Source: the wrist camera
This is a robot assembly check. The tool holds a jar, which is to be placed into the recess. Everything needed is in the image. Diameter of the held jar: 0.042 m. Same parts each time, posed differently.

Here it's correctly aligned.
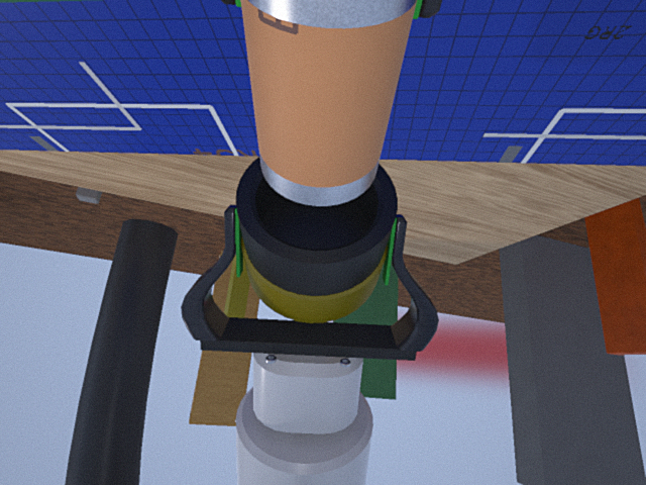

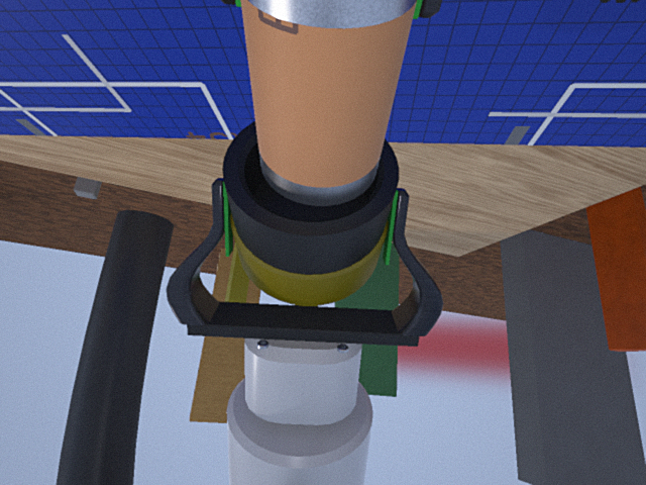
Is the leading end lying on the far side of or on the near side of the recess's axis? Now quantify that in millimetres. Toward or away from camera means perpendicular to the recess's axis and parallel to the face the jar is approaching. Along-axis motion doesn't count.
1 mm to the near side

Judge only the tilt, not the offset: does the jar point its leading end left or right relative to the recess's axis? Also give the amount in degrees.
0°

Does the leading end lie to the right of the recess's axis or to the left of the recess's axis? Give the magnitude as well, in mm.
3 mm right
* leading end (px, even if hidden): (319, 165)
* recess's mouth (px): (311, 163)
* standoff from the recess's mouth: 1 mm

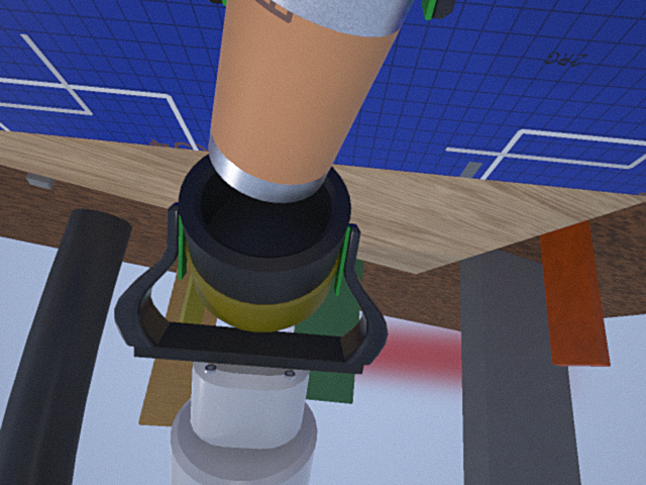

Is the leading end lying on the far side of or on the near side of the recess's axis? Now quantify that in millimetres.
6 mm to the far side

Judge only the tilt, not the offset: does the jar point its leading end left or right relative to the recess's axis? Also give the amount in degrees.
11° left

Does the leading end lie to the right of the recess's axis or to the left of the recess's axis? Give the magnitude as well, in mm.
0 mm
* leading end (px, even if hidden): (268, 159)
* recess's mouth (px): (268, 197)
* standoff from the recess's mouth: 14 mm

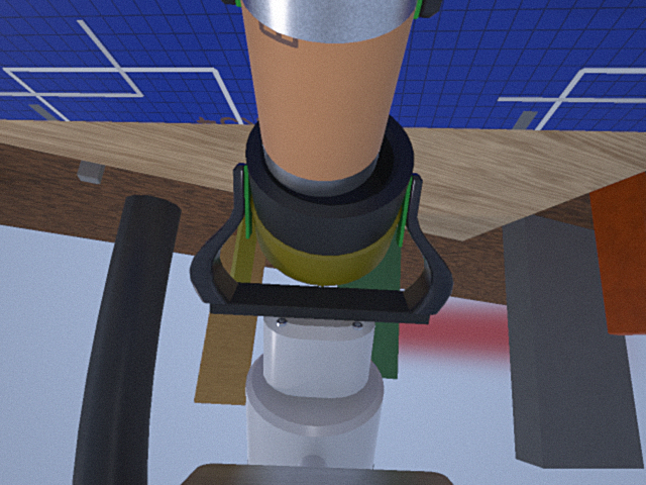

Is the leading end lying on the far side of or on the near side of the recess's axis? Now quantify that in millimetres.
4 mm to the near side

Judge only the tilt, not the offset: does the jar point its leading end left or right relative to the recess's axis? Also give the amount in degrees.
0°

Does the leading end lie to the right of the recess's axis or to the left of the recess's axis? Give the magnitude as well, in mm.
3 mm left
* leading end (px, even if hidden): (321, 153)
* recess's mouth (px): (330, 149)
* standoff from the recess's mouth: 2 mm

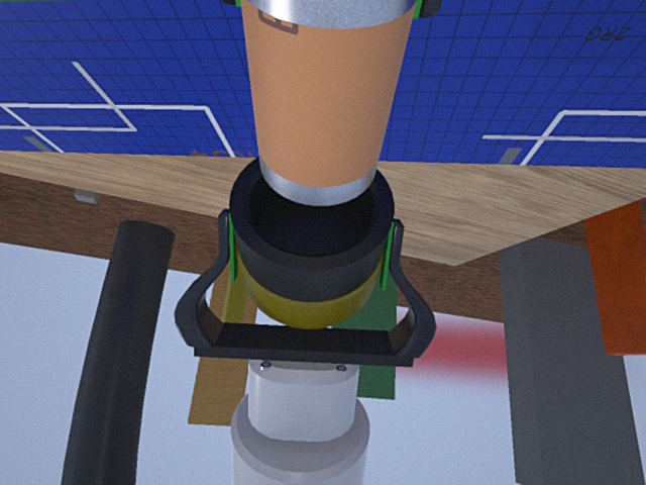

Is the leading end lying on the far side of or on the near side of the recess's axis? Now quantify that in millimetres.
4 mm to the far side

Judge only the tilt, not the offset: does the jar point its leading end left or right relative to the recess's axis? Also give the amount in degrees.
0°

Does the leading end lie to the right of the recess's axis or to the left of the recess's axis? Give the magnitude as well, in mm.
1 mm right
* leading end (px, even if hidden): (318, 164)
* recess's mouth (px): (312, 198)
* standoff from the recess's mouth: 15 mm

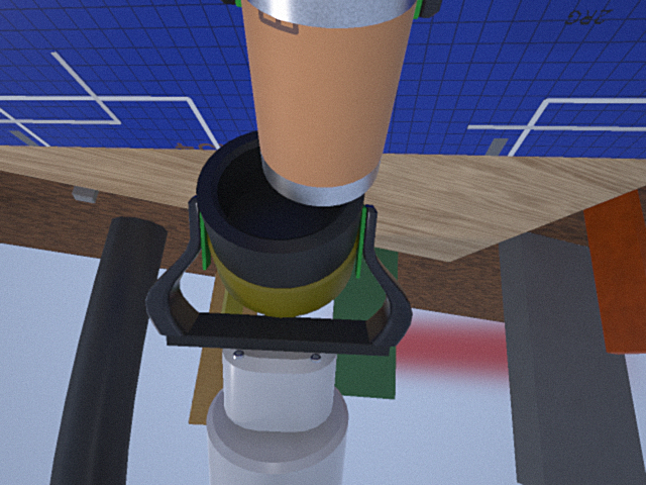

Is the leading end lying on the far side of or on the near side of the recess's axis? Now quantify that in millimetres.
1 mm to the near side

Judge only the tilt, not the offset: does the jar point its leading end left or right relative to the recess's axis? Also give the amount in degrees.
0°

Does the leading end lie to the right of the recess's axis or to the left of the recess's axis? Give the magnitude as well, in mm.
15 mm right
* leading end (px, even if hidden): (320, 165)
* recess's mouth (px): (281, 182)
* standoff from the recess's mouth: 10 mm

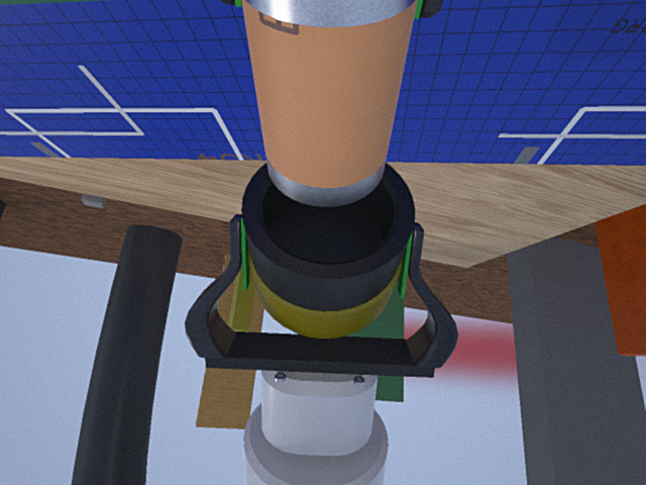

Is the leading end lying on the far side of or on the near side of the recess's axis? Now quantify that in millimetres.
9 mm to the far side

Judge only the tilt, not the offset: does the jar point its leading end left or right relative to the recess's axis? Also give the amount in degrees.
1° right

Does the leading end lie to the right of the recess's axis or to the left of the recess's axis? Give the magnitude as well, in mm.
2 mm left
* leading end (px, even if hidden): (325, 166)
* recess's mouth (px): (328, 202)
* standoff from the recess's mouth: 10 mm

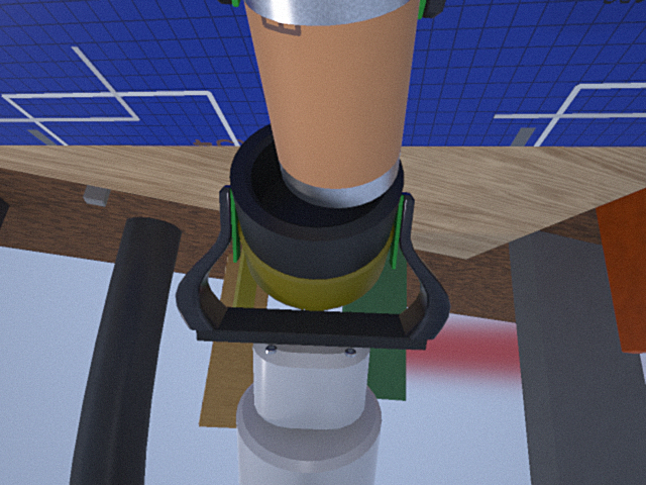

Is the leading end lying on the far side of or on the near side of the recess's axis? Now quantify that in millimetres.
2 mm to the near side

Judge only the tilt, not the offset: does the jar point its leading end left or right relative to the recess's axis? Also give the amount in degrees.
5° right

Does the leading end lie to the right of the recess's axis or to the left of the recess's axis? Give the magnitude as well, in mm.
8 mm right
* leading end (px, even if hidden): (339, 167)
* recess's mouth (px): (317, 169)
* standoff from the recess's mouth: 3 mm
